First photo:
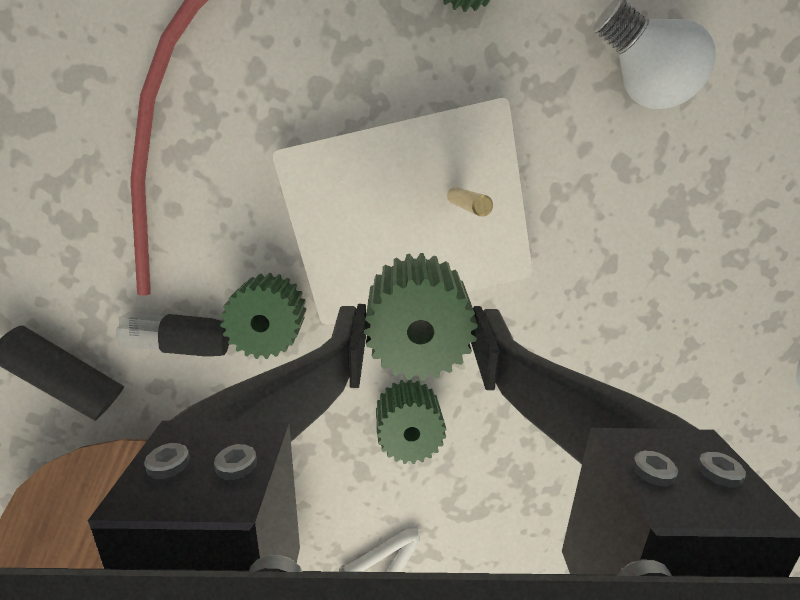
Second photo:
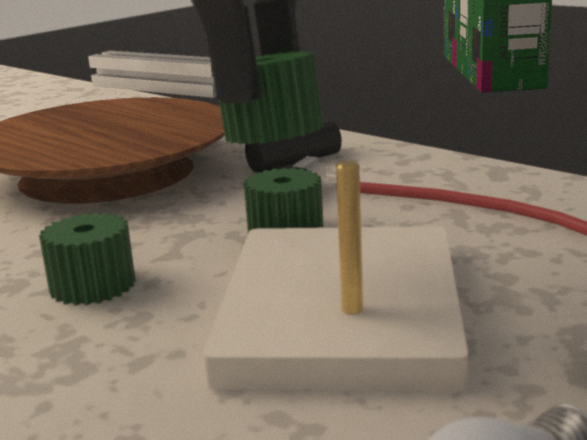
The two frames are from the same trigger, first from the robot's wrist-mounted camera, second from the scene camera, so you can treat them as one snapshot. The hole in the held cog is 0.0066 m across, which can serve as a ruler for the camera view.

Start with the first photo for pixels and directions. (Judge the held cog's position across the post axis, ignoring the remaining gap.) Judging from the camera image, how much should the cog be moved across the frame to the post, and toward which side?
18.0 mm toward the right
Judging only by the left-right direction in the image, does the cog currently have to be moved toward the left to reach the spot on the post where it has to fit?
No
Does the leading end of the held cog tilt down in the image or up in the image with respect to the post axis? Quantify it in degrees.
6° up
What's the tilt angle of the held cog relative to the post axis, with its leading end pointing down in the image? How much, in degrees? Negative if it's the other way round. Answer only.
-6
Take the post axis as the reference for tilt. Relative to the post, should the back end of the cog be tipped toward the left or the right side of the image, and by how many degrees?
Toward the right side, 4 degrees
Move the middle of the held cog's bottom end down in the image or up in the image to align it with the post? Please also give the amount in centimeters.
2.57 cm up
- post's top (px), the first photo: [483, 206]
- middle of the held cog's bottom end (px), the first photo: [417, 299]
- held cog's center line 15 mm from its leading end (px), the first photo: [419, 322]
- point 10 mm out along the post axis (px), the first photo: [492, 209]
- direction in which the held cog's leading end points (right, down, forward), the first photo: [-0.01, -0.39, 0.92]
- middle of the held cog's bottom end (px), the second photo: [274, 132]
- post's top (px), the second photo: [347, 163]
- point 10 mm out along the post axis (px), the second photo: [346, 124]
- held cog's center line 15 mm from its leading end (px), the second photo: [266, 78]
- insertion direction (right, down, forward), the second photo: [0.06, 0.93, 0.37]
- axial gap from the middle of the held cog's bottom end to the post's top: 0.19 cm
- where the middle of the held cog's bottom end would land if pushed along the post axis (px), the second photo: [274, 139]
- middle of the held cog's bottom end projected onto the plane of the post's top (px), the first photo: [416, 297]
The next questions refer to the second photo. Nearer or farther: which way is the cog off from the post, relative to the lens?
Farther
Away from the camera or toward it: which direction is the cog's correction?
Toward the camera.
